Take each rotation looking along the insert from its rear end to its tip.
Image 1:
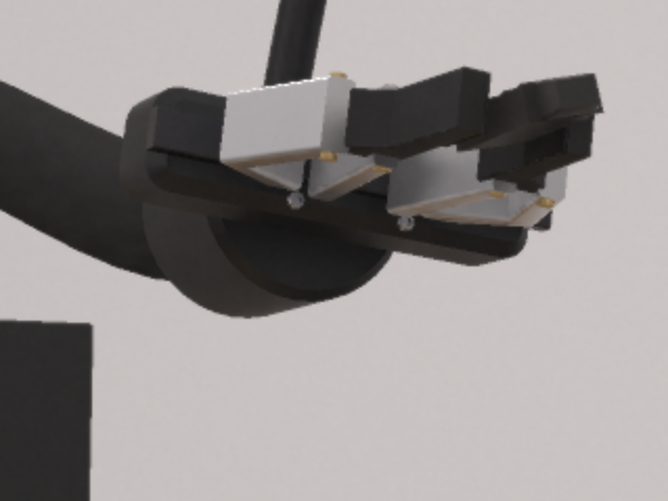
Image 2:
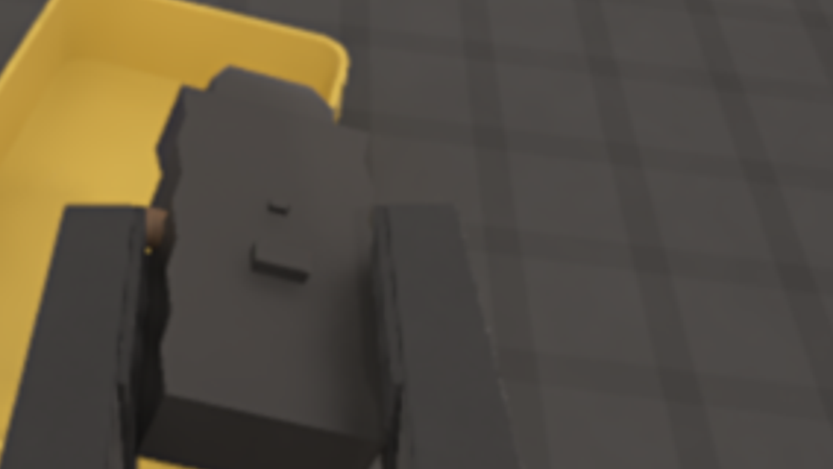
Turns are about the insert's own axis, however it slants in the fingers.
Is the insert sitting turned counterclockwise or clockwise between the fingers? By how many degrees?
19° clockwise
